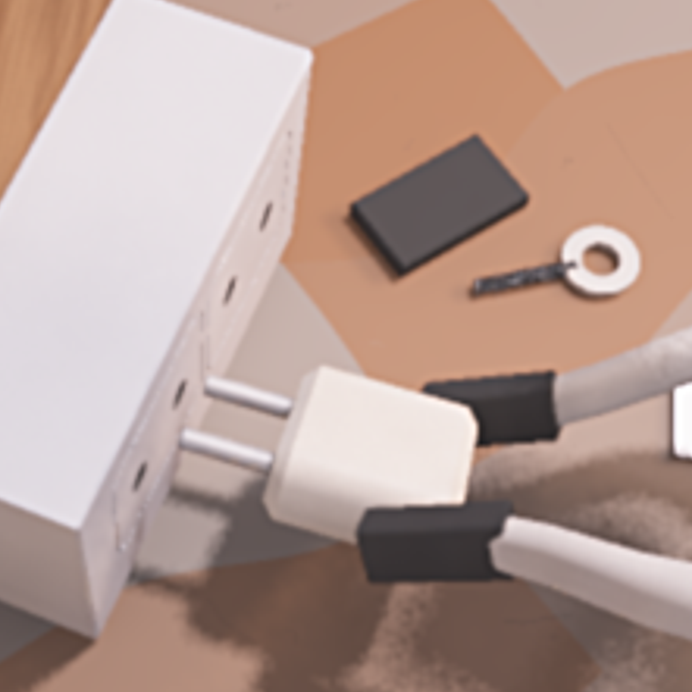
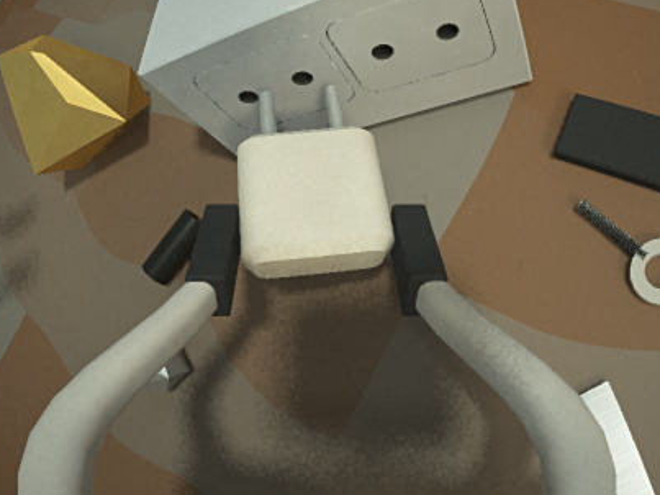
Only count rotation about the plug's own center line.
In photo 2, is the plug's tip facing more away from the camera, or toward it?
away
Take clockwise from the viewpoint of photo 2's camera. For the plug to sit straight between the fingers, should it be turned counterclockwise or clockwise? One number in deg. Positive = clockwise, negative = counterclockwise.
0.1
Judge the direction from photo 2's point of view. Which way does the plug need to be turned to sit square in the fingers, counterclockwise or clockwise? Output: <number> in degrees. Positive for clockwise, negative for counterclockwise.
0.1
